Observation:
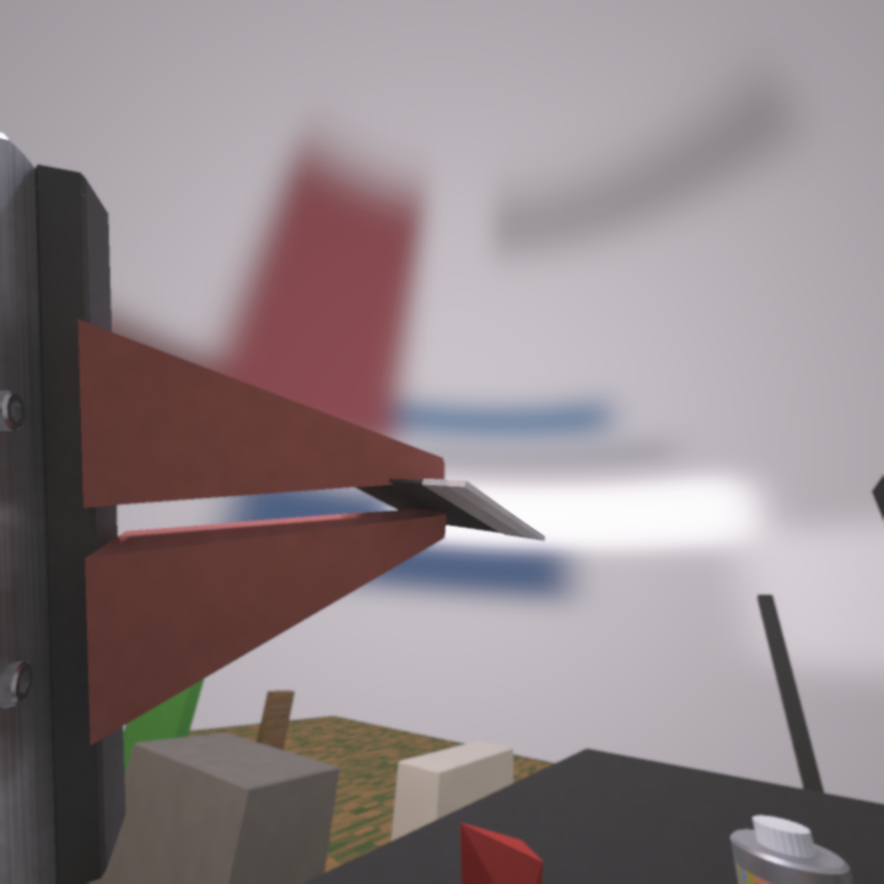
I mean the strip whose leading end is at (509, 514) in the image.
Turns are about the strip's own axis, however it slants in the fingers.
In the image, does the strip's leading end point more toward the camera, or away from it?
toward
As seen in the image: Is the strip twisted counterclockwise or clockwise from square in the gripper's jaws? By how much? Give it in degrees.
clockwise, 29°
